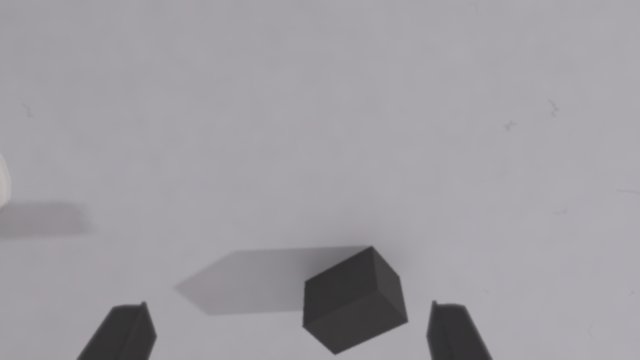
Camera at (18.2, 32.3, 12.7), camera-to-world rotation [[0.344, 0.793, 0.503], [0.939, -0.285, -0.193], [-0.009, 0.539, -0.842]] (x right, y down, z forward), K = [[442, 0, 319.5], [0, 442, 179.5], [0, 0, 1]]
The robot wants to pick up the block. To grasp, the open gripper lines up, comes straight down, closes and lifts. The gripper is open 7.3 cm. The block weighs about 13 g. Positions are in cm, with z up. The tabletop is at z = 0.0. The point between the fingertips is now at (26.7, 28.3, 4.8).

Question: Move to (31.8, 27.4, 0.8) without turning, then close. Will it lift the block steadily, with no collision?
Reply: No

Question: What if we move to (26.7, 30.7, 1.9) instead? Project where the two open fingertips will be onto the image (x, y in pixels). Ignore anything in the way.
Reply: (250, 226) and (488, 225)

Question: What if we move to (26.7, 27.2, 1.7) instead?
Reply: (154, 250) and (377, 249)
